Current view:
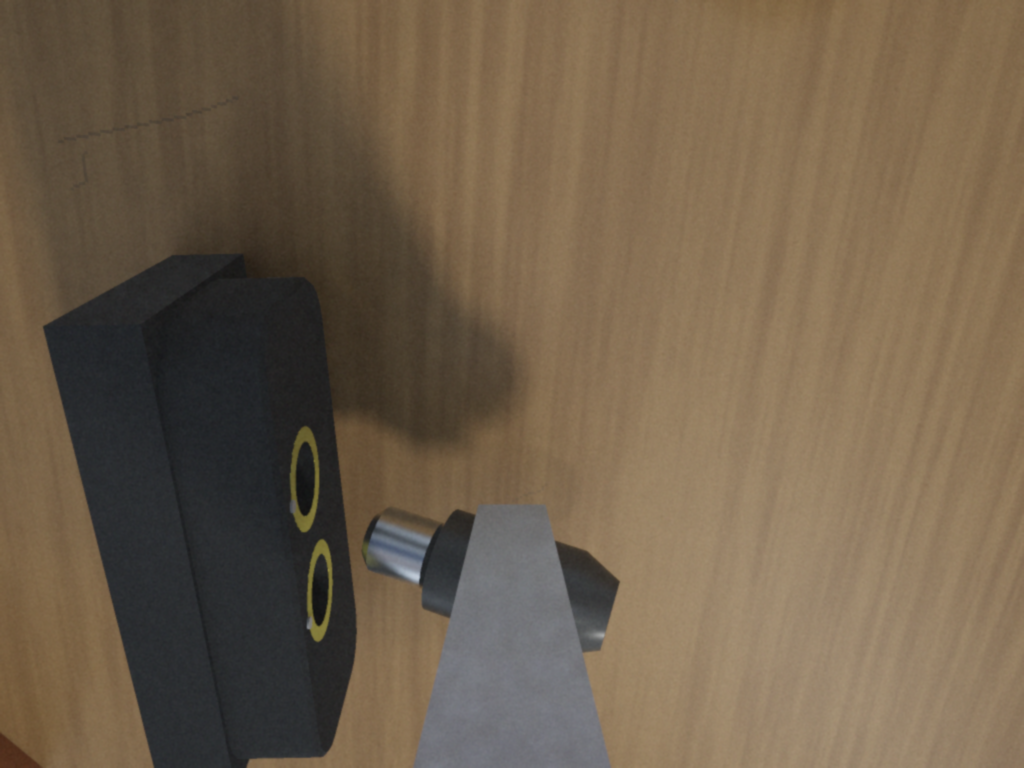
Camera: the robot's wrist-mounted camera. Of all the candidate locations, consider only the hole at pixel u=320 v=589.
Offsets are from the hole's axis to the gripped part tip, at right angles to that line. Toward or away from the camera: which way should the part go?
Toward the camera
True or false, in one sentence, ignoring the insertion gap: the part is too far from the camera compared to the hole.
True, it is too far from the camera.
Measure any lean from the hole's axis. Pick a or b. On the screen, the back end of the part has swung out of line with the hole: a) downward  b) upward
a
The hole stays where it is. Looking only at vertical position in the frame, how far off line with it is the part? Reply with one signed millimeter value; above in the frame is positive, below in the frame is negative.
+9.5 mm
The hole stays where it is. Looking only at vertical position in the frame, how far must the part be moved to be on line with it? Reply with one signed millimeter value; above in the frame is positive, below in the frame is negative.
-9.5 mm
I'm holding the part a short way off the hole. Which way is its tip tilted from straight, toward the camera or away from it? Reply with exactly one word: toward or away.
away
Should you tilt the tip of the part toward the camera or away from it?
toward
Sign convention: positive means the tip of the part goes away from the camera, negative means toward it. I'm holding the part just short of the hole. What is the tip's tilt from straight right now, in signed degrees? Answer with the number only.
8
